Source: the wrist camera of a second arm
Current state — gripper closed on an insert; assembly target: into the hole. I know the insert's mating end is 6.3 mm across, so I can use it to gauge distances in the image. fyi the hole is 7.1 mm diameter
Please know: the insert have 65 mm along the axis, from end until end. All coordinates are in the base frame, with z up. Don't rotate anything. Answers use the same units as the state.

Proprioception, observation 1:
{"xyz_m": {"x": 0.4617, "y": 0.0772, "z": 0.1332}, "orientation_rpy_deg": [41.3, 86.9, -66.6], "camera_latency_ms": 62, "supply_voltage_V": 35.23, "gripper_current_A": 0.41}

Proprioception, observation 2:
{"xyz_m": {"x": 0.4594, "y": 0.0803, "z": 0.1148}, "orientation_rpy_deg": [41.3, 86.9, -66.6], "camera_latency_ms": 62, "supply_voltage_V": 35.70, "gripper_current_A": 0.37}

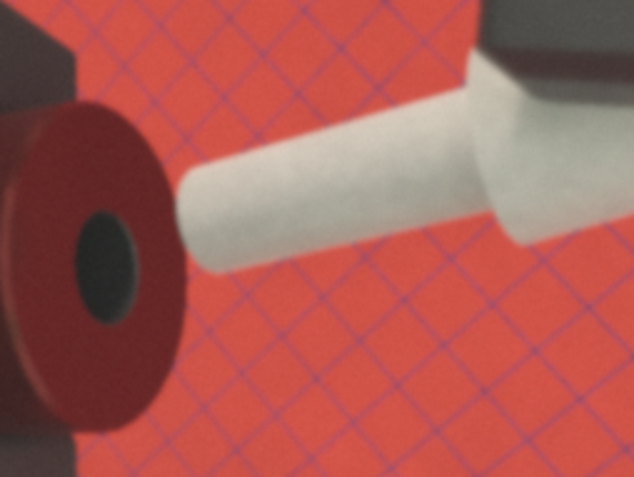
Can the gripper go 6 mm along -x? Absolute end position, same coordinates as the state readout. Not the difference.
{"x": 0.4534, "y": 0.0803, "z": 0.1148}
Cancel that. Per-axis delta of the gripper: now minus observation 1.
{"x": -0.0023, "y": 0.0031, "z": -0.0184}
